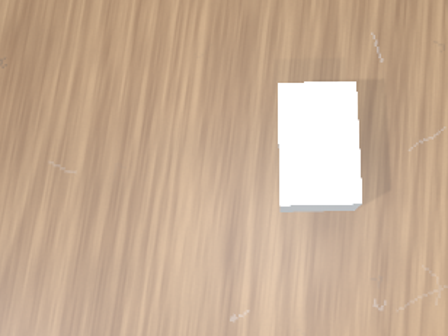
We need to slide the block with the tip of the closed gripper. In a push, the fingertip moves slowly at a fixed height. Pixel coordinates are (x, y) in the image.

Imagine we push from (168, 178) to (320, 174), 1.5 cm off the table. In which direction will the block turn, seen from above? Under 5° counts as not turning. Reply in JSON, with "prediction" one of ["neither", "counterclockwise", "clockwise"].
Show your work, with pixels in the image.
In the image, it goes mostly right.
The center of mass is at (317, 148).
The push's line passes below the center of mass.
Pushing right, below the center of mass, turns it counterclockwise.
Answer: {"prediction": "counterclockwise"}
